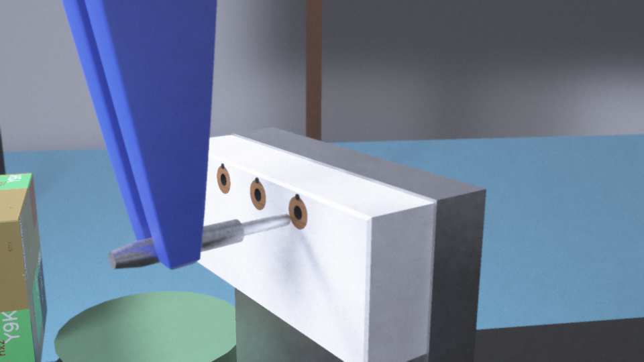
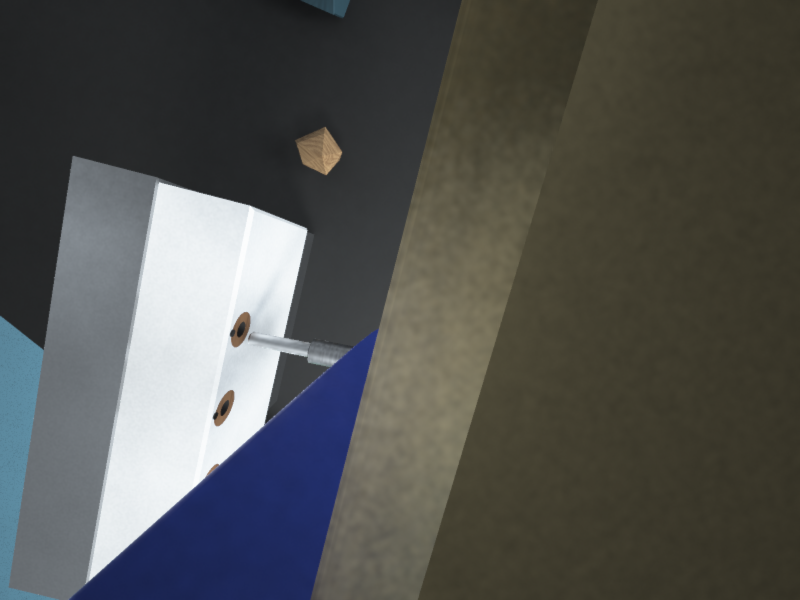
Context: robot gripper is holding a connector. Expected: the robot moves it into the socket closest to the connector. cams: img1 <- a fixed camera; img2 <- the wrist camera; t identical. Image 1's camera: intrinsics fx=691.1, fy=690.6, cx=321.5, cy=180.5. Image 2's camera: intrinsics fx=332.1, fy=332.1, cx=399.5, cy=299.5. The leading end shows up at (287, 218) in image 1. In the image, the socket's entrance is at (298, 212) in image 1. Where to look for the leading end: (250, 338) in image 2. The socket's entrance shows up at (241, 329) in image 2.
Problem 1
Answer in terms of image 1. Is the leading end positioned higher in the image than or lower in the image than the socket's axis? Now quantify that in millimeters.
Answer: lower, 1.1 mm
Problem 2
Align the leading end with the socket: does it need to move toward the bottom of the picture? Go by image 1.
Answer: no
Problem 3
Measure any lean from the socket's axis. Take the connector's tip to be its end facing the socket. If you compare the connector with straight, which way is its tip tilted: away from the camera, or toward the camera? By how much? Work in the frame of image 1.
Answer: Away from the camera, 3 degrees
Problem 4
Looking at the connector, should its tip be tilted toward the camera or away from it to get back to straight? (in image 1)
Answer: toward
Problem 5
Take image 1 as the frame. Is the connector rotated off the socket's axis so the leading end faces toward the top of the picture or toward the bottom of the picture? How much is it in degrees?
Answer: up, 1°
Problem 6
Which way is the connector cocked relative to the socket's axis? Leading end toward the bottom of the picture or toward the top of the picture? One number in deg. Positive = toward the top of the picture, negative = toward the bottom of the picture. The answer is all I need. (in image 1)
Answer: 1
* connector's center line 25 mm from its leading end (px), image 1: (216, 235)
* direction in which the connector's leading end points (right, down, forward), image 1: [0.78, -0.16, 0.61]
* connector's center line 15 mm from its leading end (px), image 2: (301, 348)
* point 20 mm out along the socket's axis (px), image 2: (310, 347)
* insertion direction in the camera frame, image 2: [-0.97, -0.25, -0.01]
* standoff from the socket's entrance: 2.1 mm
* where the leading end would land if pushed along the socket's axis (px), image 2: (243, 336)
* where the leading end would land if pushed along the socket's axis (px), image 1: (293, 217)
